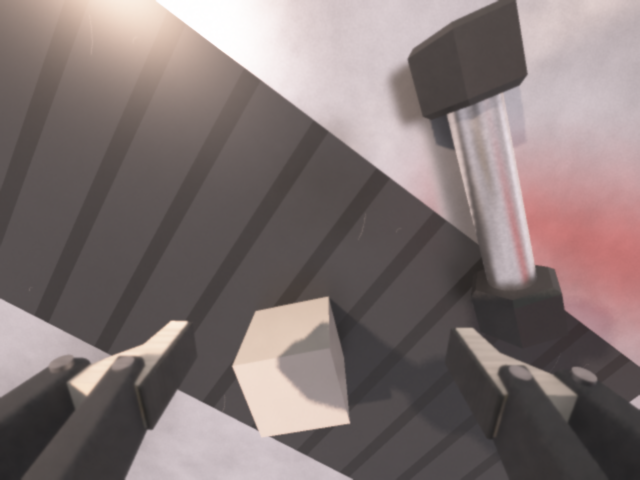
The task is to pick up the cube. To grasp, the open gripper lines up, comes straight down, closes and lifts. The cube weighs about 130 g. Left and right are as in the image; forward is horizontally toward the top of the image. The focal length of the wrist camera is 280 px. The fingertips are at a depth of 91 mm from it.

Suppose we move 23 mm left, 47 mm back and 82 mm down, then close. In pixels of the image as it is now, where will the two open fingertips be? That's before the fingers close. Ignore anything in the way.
[225, 318] and [350, 320]

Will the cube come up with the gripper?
Yes.
